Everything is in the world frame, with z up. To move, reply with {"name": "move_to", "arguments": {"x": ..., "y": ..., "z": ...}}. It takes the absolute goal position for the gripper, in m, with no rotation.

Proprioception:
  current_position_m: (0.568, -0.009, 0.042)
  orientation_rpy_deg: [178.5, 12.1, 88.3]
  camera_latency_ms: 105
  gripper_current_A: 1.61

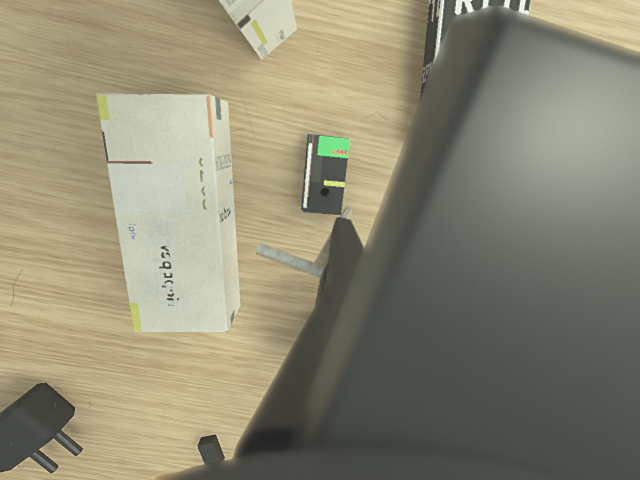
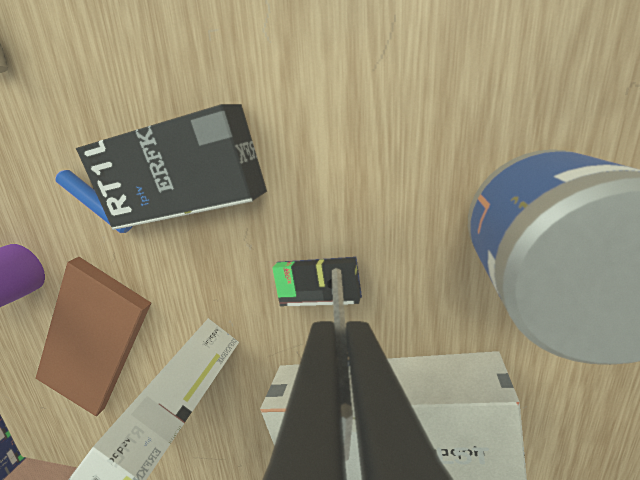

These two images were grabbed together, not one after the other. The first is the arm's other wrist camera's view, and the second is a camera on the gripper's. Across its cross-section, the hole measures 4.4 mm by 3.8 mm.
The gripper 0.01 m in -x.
{"name": "move_to", "arguments": {"x": 0.558, "y": -0.009, "z": 0.042}}
